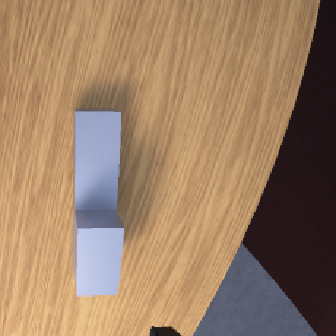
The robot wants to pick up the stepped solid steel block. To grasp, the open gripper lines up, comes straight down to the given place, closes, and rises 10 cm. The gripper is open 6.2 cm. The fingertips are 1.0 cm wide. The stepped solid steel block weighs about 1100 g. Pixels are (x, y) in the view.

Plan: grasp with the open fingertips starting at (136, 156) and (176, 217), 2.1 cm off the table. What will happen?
The fingers miss it, and close on air.
